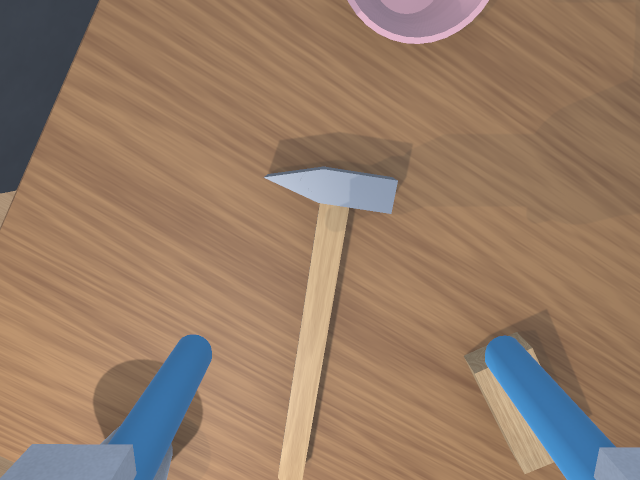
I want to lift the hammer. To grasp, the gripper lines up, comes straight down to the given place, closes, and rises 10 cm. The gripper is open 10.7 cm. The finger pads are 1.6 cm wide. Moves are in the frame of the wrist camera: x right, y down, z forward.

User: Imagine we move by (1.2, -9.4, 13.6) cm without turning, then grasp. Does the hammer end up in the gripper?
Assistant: No

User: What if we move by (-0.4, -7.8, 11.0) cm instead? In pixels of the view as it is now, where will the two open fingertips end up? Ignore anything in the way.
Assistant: (249, 188) and (411, 188)
